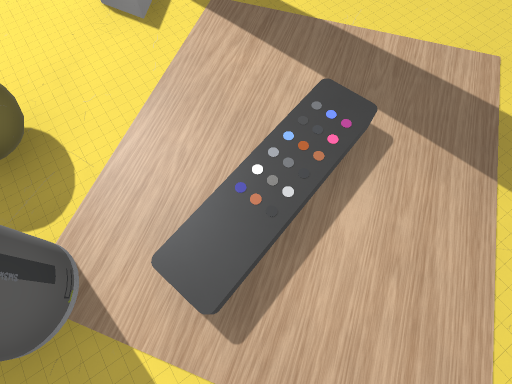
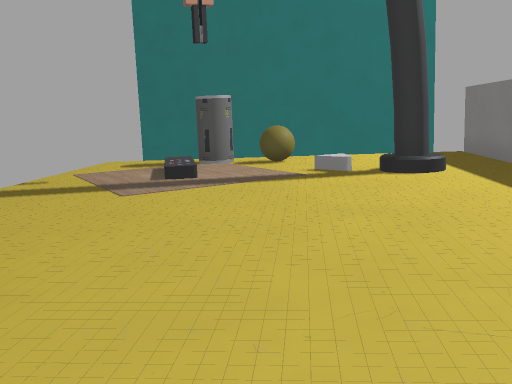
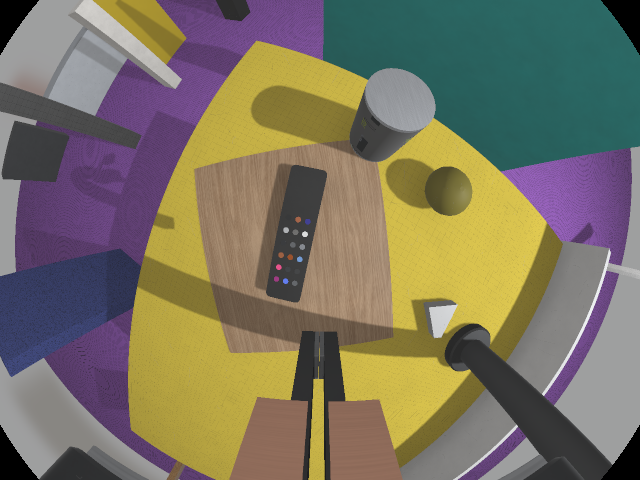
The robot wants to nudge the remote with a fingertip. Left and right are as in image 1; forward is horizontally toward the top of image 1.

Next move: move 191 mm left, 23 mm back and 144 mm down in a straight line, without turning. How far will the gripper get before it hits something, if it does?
About 217 mm
